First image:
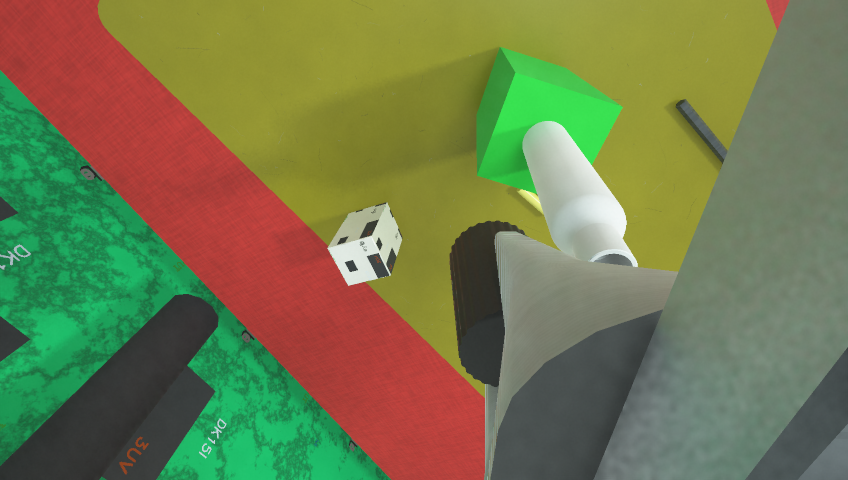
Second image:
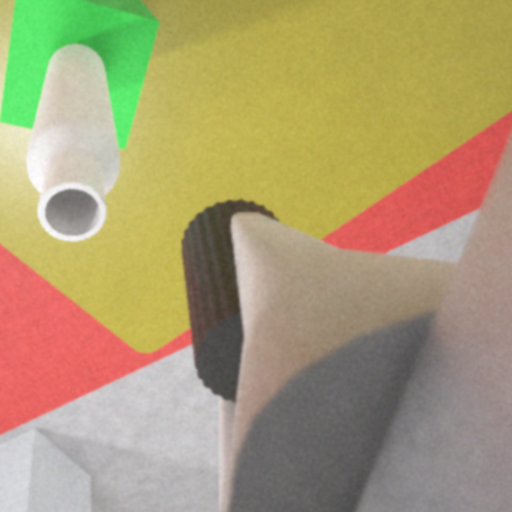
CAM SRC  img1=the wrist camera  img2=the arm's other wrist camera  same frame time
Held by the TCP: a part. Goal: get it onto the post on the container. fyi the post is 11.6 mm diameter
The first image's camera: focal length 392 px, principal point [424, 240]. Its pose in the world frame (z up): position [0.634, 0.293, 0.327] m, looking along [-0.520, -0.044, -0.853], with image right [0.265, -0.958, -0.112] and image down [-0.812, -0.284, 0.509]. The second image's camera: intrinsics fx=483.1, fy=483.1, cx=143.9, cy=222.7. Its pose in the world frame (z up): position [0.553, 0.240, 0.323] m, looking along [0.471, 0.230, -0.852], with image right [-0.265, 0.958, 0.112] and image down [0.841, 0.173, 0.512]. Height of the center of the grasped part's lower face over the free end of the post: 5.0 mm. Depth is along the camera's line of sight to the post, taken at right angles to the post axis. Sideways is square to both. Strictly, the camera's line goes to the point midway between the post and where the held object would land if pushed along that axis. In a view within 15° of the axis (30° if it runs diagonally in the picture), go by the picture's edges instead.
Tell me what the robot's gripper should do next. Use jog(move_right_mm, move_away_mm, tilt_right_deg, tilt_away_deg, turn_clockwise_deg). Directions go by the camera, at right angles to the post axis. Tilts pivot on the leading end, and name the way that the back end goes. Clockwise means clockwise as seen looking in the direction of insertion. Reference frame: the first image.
jog(23.3, 15.1, -6, -3, 0)
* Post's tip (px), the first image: [610, 271]
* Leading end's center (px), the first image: [490, 257]
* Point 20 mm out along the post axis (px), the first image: [642, 334]
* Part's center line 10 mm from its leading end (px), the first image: [498, 285]
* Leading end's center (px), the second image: [232, 244]
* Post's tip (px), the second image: [72, 213]
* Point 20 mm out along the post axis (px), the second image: [70, 285]
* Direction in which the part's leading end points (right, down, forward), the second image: [0.00, -0.51, 0.86]
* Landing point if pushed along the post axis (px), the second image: [224, 229]
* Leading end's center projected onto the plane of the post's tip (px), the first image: [490, 245]
